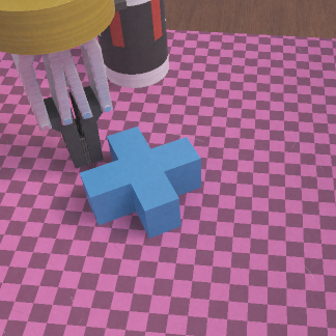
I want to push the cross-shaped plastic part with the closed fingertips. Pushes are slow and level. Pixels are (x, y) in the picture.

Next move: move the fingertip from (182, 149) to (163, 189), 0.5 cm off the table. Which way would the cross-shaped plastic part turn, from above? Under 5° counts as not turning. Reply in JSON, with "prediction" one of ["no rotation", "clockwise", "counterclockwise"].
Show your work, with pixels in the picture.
In the picture, it goes mostly down.
The center of mass is at (143, 180). Projected to the push's height, it's at (144, 189).
The push's line passes right of the center of mass.
Pushing down, right of the center of mass, turns it clockwise.
Answer: {"prediction": "clockwise"}
